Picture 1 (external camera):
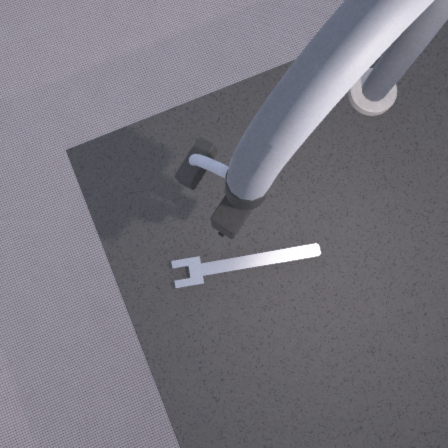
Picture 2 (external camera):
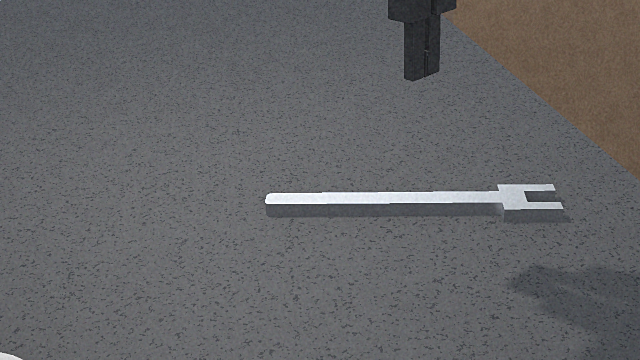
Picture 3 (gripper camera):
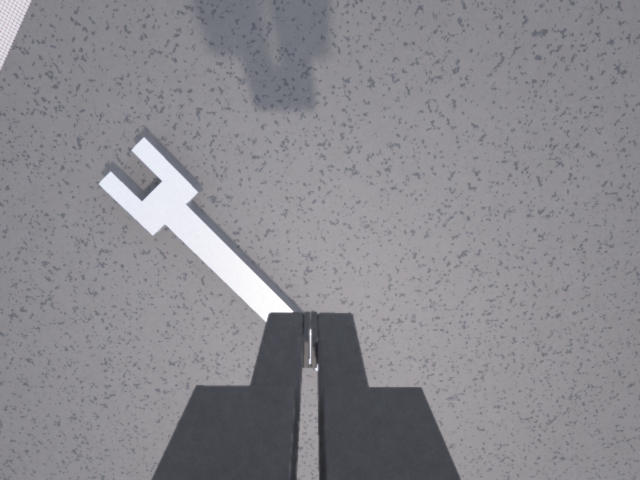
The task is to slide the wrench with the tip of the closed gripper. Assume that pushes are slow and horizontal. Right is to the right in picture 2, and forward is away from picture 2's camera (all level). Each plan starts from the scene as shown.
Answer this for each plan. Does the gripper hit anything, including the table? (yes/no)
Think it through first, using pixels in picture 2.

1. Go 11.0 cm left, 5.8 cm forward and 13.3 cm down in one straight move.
Path of the gripper's tip: (421, 75) to (292, 197)
Height above the table: 15.6 cm to 2.3 cm
Nothing is in the way.
Answer: no

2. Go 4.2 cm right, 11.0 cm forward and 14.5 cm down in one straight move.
Path of the gripper's tip: (421, 75) to (450, 179)
Height above the table: 15.6 cm to 1.0 cm
Nothing is in the way.
Answer: no
